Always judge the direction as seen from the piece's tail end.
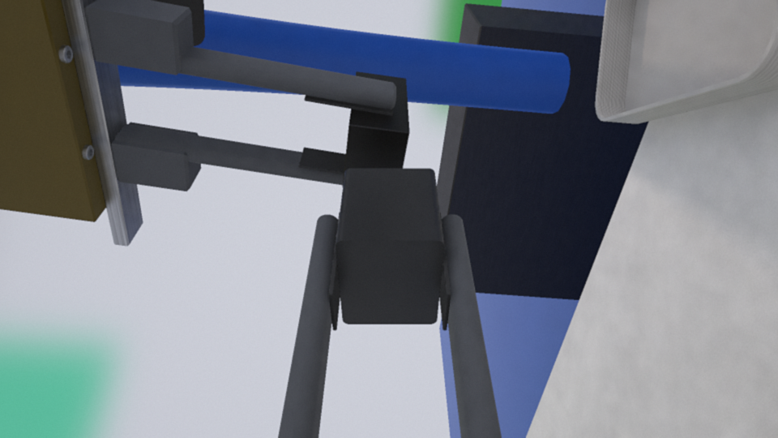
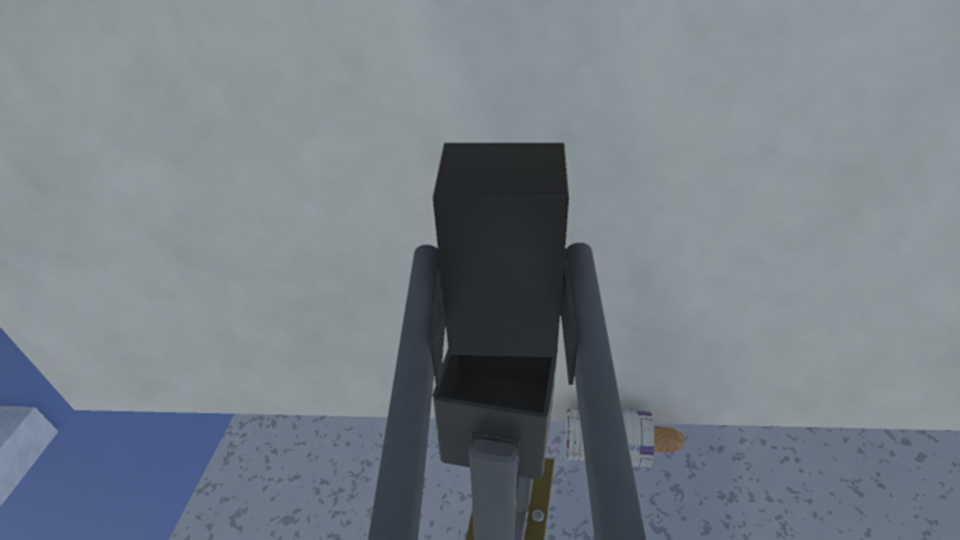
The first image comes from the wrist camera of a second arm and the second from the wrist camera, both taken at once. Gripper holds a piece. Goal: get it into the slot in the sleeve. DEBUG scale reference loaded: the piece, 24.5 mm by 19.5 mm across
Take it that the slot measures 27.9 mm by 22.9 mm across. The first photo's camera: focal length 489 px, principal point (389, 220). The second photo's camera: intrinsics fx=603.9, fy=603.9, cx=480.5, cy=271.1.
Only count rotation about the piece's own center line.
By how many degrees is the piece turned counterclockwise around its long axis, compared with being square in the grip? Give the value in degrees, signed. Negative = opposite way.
-2.3
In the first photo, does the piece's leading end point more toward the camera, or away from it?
Toward
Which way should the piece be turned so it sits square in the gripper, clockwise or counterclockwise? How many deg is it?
2.3° counterclockwise
